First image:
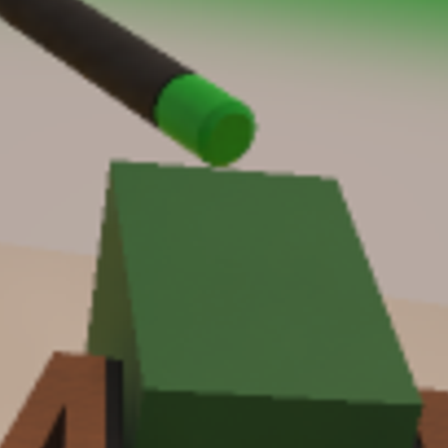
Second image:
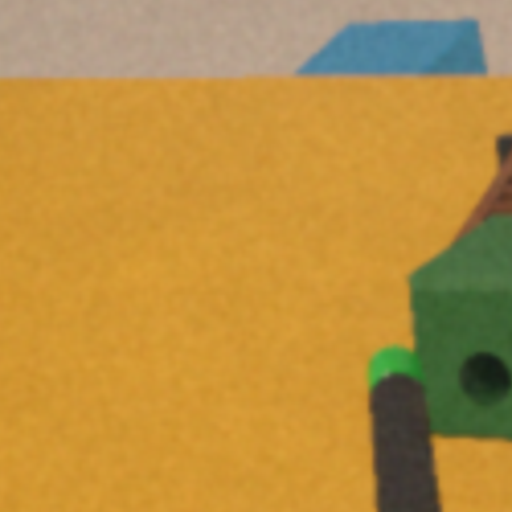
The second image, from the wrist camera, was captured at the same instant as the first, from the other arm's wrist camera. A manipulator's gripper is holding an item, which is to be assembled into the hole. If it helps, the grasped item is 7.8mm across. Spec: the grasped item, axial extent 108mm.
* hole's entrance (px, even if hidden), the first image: (189, 293)
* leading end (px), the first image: (231, 137)
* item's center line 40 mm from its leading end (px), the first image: (63, 25)
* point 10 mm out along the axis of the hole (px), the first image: (179, 244)
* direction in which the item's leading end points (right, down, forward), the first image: [0.52, 0.46, -0.72]
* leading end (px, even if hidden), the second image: (394, 368)
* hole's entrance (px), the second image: (485, 379)
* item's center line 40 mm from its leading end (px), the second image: (407, 496)
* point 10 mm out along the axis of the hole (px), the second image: (462, 401)
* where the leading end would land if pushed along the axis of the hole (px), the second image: (446, 326)
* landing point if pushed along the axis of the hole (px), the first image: (257, 228)
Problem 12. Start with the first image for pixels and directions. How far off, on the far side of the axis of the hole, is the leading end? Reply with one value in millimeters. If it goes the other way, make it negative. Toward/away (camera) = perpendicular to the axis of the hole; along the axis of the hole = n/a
-5.6
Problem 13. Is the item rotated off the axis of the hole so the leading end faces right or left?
right
